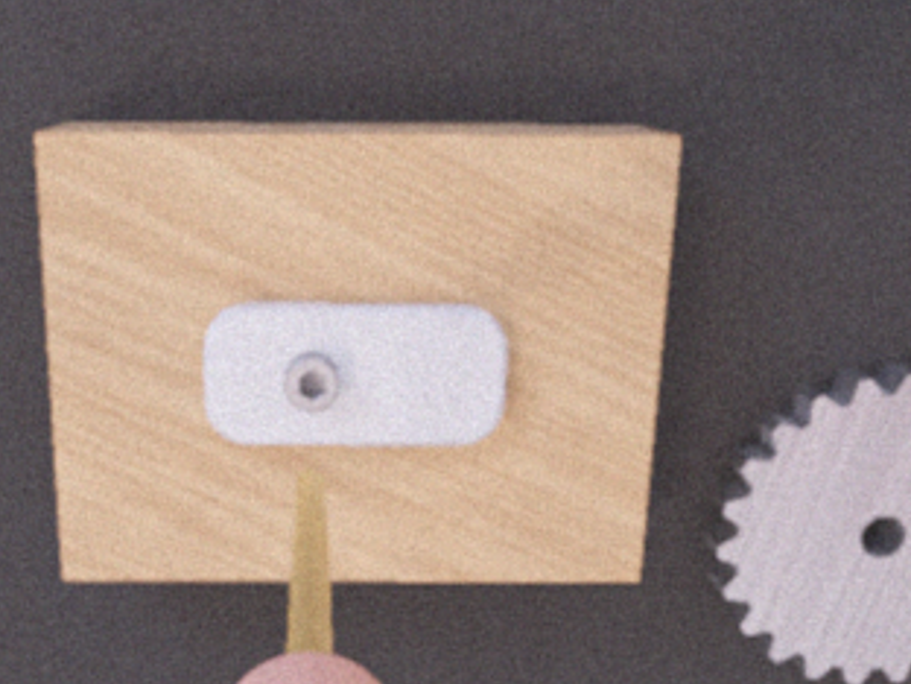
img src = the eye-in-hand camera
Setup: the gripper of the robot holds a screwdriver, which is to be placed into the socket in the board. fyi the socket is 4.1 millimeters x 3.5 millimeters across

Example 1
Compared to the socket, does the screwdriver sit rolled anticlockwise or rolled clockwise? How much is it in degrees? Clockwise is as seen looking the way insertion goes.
Can't tell exactly from this view: probably between 9° clockwise and 19° anticlockwise. A closer look or another angle would help.
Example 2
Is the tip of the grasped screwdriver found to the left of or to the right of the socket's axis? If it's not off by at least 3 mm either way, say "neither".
neither
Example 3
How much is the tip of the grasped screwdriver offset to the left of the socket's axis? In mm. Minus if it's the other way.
0
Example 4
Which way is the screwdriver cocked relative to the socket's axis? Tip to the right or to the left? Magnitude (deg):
0°
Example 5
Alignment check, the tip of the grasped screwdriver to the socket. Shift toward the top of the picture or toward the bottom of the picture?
Up
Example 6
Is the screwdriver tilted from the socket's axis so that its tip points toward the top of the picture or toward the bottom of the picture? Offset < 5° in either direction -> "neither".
neither
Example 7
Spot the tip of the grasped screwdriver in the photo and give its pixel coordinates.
(310, 482)
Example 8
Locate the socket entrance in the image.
(311, 386)
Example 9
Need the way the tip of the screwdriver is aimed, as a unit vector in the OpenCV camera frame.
[0.00, -0.35, 0.94]
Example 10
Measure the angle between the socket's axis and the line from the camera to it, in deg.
13°
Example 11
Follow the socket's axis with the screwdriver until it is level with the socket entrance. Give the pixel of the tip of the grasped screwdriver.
(310, 393)
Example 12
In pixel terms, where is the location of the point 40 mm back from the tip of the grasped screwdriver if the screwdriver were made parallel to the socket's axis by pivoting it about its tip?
(309, 627)
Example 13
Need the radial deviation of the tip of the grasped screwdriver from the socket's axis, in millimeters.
1 mm
